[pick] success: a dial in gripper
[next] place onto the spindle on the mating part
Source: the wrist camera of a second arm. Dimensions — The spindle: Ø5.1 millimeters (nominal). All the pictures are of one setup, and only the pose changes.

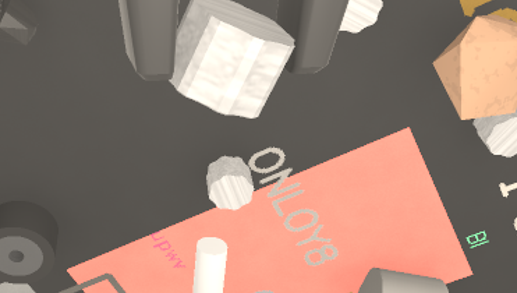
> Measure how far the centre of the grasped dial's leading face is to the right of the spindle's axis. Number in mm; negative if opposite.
-2.7
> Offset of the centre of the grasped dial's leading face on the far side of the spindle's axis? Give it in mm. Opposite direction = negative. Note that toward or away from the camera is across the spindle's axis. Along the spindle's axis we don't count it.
17.8
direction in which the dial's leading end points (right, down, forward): [-0.37, 0.85, 0.38]

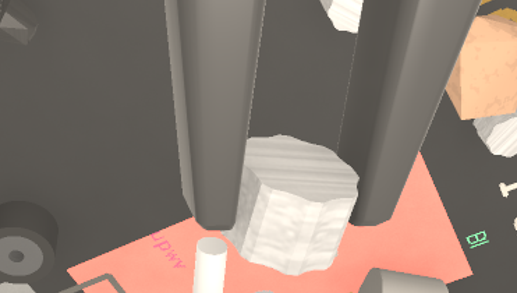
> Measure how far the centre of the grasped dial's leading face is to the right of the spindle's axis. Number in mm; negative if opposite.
10.4
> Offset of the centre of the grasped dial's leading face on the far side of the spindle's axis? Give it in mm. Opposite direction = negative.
3.2
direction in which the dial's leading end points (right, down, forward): [-0.16, 0.88, 0.46]

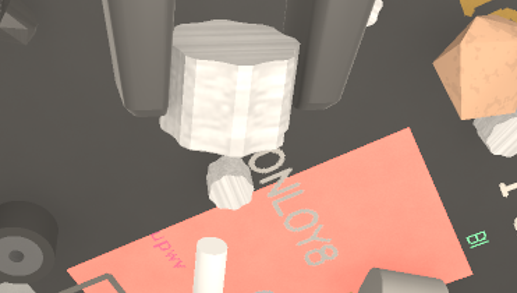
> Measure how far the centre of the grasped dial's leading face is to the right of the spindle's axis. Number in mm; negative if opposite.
0.0
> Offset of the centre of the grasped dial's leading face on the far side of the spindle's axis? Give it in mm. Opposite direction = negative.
0.0
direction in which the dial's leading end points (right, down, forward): [-0.03, 0.90, 0.43]

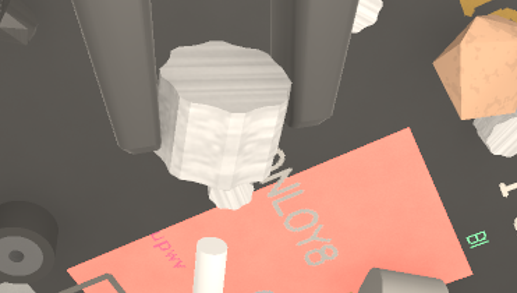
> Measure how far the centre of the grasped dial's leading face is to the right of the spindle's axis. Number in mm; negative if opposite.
-1.2
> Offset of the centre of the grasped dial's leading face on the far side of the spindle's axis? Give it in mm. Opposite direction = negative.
0.9
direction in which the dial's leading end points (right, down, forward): [-0.06, 0.82, 0.57]

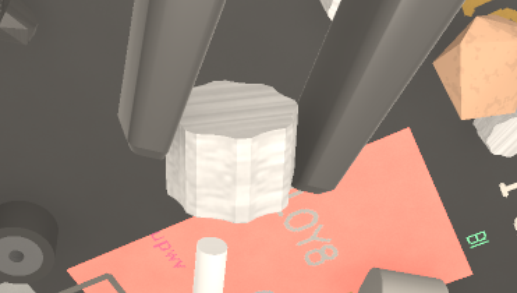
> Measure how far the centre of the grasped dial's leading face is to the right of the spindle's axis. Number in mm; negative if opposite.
1.8
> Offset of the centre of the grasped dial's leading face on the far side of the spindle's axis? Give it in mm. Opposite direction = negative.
-1.9
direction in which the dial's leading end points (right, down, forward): [0.05, 0.90, 0.44]

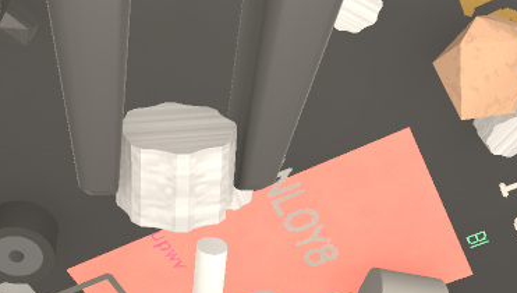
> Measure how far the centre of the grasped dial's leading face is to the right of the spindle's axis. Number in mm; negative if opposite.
-7.0
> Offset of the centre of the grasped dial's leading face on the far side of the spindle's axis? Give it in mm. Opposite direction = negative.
4.1
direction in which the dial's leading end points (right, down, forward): [0.01, 0.92, 0.40]

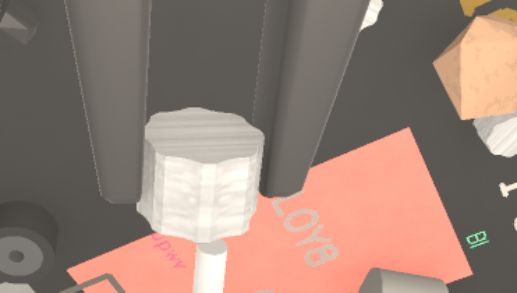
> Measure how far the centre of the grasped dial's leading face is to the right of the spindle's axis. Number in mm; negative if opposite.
-3.3
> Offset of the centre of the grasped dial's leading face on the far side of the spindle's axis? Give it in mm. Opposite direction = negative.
1.3
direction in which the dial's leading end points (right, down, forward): [-0.02, 0.91, 0.42]

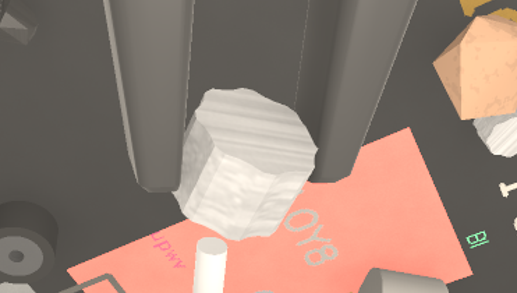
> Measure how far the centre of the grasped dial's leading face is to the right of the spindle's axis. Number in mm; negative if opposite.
1.0
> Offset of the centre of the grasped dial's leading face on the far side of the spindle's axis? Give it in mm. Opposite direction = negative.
-1.0
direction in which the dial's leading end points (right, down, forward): [-0.28, 0.76, 0.59]
